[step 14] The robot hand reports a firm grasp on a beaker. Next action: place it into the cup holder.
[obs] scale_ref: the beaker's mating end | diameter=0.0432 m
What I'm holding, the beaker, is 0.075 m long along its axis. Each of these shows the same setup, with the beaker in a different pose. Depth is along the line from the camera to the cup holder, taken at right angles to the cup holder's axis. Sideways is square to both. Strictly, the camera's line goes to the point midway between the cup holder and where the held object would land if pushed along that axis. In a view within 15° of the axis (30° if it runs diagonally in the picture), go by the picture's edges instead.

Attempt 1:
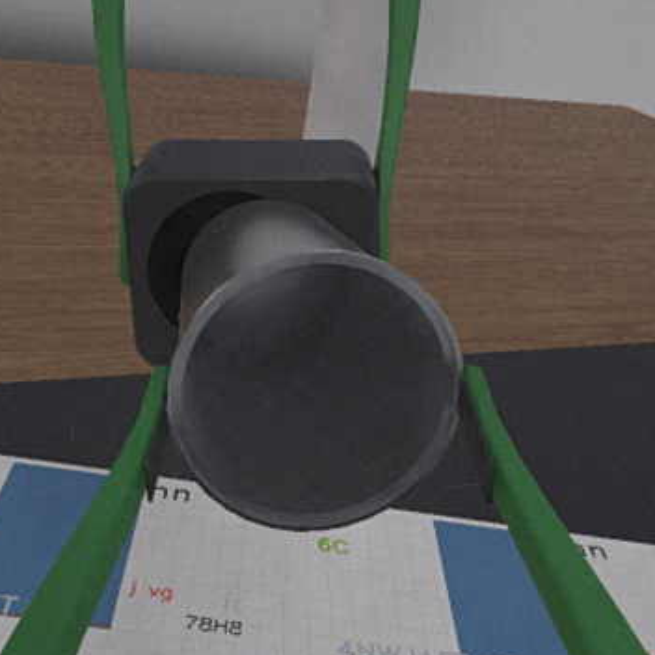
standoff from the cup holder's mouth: 5.2 mm

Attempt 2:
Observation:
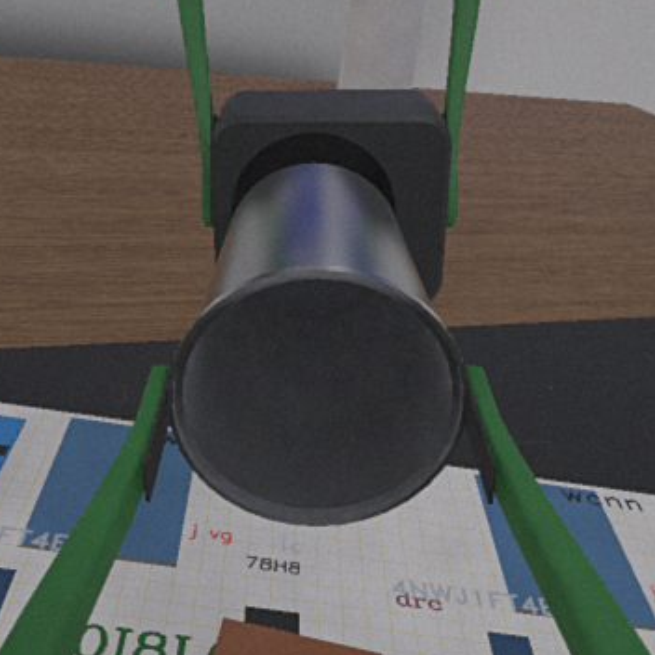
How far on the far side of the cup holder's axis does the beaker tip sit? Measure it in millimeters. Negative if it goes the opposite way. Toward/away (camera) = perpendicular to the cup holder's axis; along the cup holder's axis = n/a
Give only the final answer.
0.0
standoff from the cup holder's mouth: 24.0 mm

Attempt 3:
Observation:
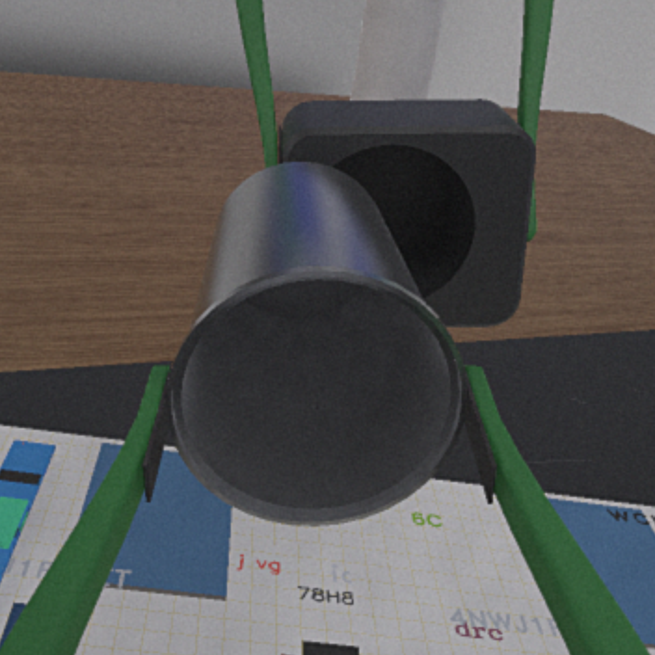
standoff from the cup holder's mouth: 10.7 mm

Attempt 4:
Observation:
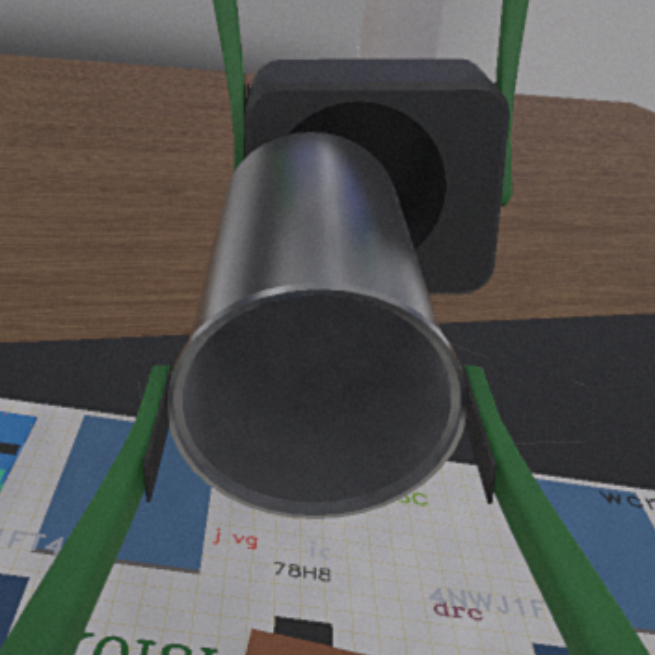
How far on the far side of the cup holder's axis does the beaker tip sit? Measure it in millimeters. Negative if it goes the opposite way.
2.0
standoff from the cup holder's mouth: 8.4 mm

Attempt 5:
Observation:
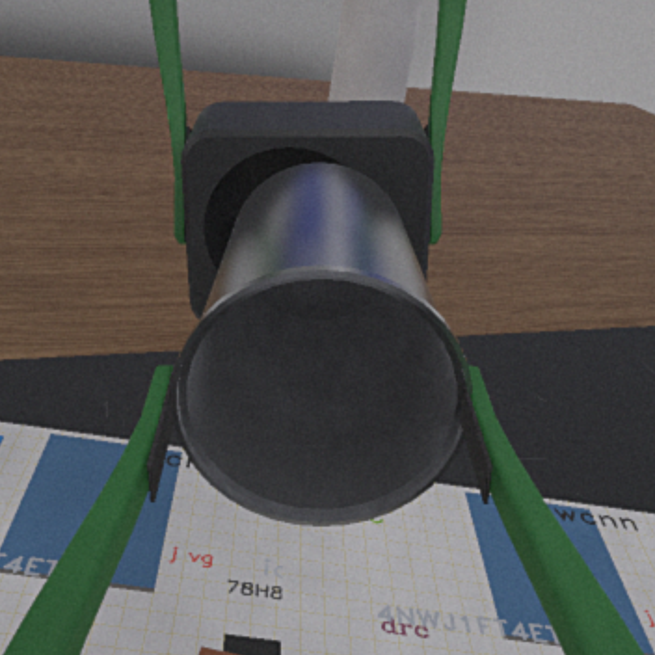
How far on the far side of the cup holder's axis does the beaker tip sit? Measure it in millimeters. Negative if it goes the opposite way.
-0.8
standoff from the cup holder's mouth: 11.8 mm

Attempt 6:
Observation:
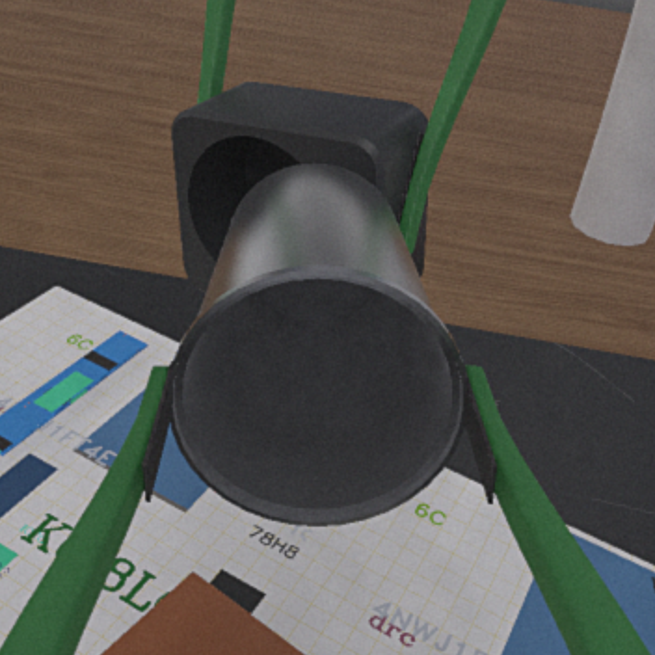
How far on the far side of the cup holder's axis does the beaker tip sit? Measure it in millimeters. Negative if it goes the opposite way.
-18.3
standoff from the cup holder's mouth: 10.7 mm

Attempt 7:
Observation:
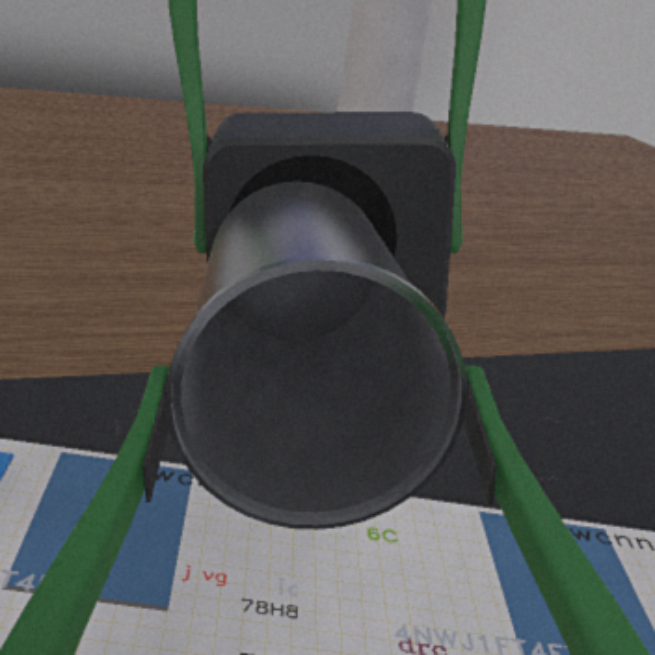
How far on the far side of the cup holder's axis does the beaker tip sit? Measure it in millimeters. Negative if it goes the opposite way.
2.9
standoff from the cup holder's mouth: 10.9 mm

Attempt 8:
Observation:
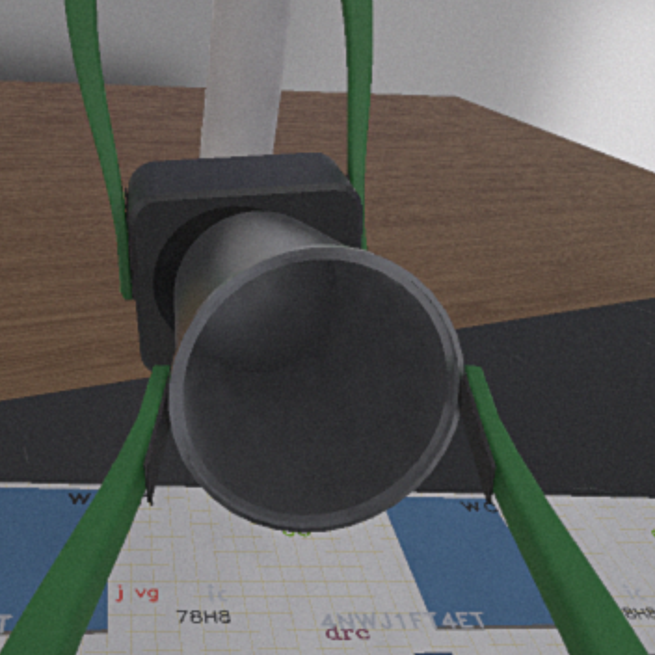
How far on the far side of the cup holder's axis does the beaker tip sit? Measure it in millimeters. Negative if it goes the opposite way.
-5.7
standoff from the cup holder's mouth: 23.7 mm
